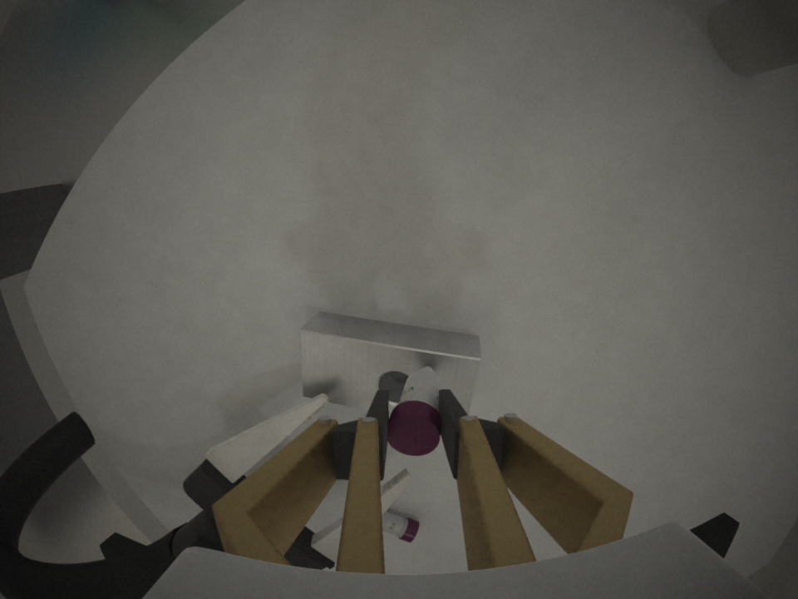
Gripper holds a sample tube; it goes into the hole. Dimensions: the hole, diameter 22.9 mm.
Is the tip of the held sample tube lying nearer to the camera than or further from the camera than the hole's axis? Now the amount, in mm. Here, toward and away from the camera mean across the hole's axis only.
19.9 mm nearer

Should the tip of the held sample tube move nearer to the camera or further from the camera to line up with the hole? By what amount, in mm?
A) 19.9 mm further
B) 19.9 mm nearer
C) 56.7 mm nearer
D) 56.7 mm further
A

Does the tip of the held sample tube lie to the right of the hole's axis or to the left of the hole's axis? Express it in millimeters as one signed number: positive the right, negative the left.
15.1

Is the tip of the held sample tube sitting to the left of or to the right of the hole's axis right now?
right
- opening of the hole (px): (396, 389)
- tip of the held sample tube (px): (427, 370)
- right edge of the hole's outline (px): (414, 394)
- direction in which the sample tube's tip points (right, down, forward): [0.19, -0.31, 0.93]
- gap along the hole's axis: 1.4 mm
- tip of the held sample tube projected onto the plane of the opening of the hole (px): (428, 368)
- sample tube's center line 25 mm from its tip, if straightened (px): (422, 393)
